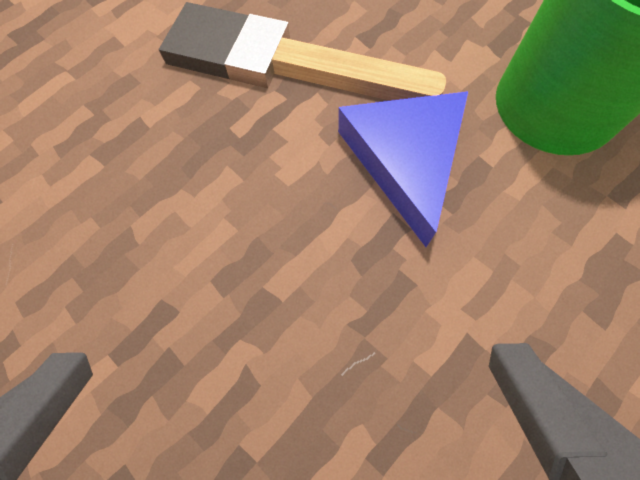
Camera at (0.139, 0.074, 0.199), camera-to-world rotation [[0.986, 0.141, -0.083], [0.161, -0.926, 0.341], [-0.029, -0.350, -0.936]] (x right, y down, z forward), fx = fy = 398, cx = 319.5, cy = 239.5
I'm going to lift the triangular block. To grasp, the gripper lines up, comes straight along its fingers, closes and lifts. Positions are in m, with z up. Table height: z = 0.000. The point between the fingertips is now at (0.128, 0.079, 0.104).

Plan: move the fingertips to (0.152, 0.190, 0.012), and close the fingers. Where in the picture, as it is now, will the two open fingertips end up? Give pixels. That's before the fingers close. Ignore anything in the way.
(304, 168) and (476, 163)

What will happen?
It's held firmly, and lifts cleanly.

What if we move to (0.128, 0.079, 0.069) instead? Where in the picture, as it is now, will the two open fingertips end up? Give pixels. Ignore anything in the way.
(154, 370) and (447, 364)

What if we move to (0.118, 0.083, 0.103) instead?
(62, 339) and (447, 330)

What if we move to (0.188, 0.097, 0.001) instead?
(346, 357) and (540, 353)

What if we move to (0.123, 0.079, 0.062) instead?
(148, 368) and (427, 363)
